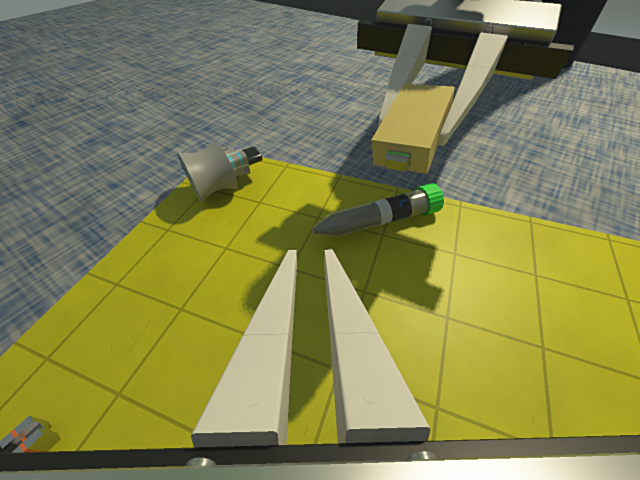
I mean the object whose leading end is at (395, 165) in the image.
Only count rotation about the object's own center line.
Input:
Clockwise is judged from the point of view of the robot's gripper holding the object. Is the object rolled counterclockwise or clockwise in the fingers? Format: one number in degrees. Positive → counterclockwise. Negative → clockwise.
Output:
-7
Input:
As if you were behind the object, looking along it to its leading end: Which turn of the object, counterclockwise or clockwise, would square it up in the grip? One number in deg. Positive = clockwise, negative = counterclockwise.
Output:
-7
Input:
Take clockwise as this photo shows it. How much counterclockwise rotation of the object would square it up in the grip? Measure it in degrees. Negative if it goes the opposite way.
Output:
-7
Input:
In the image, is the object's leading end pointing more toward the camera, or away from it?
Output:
toward
